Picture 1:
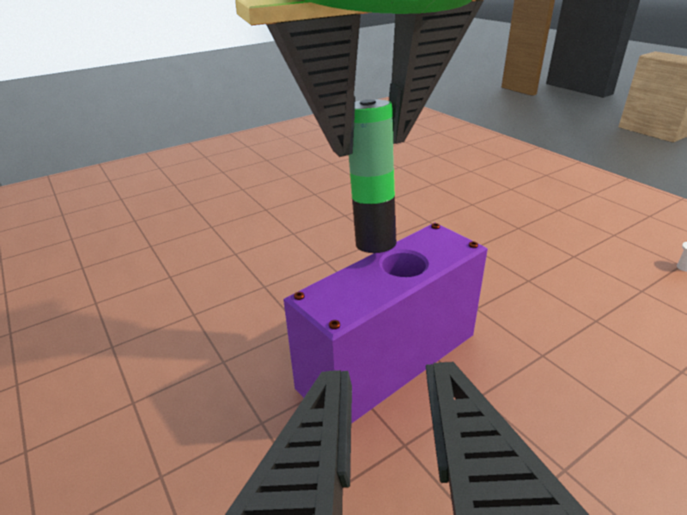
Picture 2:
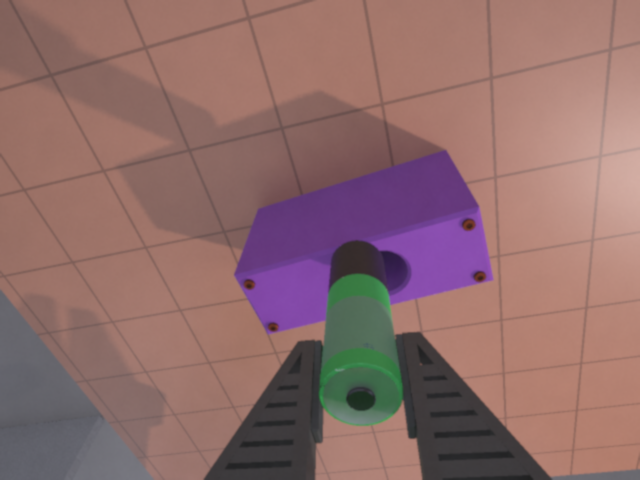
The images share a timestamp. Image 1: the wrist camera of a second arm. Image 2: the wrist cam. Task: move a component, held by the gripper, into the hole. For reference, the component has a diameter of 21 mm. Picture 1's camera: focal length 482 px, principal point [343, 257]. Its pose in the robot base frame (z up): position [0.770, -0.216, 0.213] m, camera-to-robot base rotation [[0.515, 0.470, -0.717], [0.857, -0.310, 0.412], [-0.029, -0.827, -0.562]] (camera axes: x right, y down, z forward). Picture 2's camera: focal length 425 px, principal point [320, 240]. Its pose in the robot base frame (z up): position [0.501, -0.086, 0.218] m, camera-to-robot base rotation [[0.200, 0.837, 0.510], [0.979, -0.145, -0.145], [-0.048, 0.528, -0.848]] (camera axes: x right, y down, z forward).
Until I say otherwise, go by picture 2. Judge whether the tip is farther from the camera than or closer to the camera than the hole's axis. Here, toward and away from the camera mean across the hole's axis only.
closer
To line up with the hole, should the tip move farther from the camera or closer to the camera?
farther
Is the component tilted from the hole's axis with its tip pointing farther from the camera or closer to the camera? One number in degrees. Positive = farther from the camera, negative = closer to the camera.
7
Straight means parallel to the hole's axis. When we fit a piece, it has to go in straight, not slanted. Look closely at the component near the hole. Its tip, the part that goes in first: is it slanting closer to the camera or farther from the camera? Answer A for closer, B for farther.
B
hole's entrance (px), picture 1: [403, 262]
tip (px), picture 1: [376, 244]
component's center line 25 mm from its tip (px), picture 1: [373, 198]
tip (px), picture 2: [357, 263]
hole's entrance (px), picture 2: [381, 274]
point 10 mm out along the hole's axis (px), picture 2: [383, 288]
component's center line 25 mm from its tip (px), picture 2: [358, 298]
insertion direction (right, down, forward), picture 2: [0.05, -0.53, 0.85]
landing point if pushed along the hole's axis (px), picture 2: [356, 252]
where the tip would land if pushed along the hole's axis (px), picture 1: [375, 256]
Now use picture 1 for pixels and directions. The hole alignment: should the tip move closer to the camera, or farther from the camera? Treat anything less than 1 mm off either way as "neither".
closer
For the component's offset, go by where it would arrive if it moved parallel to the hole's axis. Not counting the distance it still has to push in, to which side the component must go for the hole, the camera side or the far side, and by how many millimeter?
To the camera side, 4.8 mm.
